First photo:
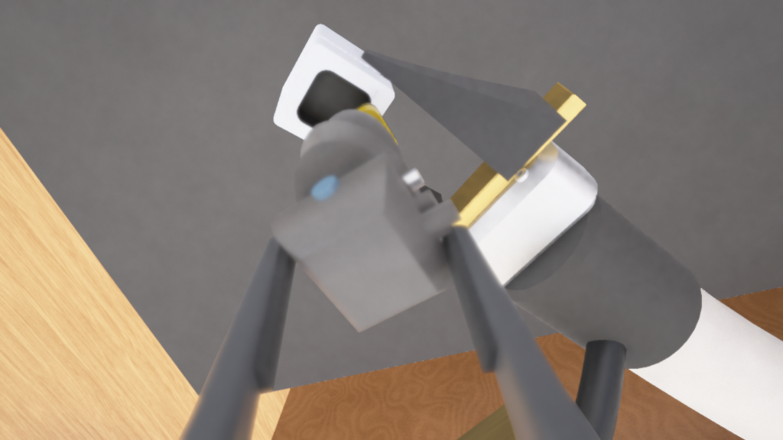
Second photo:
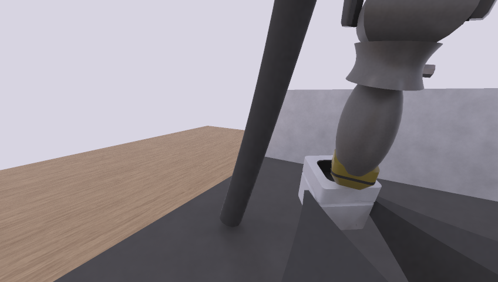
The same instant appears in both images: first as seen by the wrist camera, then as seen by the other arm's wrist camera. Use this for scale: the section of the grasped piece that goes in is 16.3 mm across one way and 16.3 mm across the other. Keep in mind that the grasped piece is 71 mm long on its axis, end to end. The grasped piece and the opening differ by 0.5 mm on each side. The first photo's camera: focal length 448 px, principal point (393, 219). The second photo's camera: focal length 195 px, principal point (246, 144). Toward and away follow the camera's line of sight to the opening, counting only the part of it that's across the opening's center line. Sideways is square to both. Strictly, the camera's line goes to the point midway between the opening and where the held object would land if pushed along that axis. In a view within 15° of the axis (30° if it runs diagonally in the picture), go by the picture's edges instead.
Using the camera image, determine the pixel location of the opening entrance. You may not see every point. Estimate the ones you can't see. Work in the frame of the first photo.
(334, 107)
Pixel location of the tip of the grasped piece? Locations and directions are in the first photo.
(362, 131)
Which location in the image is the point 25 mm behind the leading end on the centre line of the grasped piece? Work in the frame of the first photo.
(364, 165)
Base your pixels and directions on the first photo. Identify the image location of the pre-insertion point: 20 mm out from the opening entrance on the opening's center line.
(333, 134)
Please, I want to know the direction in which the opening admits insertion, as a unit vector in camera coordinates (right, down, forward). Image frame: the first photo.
[-0.11, -0.56, 0.82]
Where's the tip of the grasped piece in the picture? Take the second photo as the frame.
(348, 180)
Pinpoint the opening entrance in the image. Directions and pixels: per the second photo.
(339, 169)
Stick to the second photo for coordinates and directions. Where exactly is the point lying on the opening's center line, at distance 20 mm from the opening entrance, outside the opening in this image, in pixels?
(349, 133)
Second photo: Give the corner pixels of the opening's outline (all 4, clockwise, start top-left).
(315, 160), (347, 159), (366, 180), (329, 181)
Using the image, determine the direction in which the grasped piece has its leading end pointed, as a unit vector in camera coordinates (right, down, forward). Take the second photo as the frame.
[-0.04, 0.90, 0.43]
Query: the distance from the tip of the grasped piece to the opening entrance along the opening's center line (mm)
2.0
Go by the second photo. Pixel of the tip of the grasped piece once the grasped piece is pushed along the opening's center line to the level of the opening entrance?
(347, 184)
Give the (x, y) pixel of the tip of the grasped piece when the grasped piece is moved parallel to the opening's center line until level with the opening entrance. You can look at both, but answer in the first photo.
(361, 129)
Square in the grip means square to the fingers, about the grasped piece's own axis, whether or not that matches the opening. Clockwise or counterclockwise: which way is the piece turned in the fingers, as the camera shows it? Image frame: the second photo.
counterclockwise
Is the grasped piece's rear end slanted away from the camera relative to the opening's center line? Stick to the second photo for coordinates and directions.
yes
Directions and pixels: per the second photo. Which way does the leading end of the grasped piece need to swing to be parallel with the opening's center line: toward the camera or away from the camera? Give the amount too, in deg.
3.9° away
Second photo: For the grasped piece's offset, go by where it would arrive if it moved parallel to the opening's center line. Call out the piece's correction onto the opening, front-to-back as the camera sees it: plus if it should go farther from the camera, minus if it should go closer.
+9.5 mm
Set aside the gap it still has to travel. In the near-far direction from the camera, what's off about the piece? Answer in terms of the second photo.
It's too near the camera.
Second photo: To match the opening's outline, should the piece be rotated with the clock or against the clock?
against
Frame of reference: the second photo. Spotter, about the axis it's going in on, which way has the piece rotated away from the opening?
Clockwise
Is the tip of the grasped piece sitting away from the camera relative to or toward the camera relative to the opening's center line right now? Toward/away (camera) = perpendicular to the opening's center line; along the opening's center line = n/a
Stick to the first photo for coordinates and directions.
away
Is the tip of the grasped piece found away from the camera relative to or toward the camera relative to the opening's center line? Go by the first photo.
away
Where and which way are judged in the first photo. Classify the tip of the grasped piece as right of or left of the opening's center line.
right
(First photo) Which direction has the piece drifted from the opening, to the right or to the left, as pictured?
It has drifted to the right.
